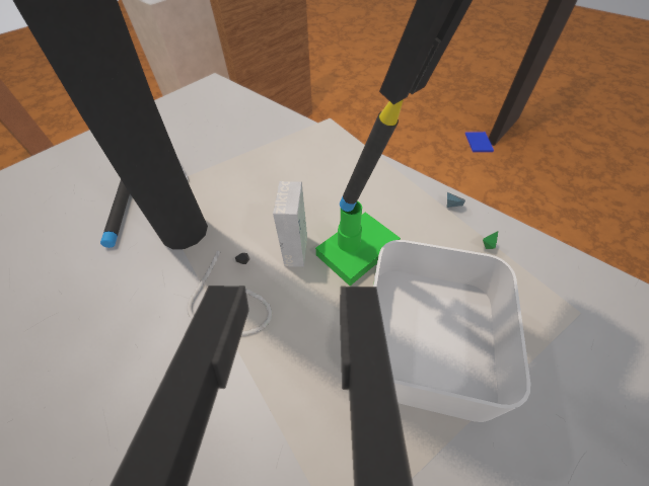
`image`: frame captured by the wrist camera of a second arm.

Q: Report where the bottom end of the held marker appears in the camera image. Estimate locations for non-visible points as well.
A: (346, 205)
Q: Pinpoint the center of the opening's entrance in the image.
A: (351, 207)
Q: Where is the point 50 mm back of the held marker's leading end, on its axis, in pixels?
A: (361, 174)
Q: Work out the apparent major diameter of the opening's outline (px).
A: 20 px
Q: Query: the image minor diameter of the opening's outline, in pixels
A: 14 px
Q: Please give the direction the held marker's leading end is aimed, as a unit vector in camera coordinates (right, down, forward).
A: [-0.20, 0.43, 0.88]
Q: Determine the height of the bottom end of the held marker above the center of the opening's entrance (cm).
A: 0.20 cm
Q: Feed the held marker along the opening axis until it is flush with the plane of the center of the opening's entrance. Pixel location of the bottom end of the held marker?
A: (346, 206)
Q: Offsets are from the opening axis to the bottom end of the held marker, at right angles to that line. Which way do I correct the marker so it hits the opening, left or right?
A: right
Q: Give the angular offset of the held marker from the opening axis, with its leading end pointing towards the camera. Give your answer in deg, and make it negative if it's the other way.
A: -11
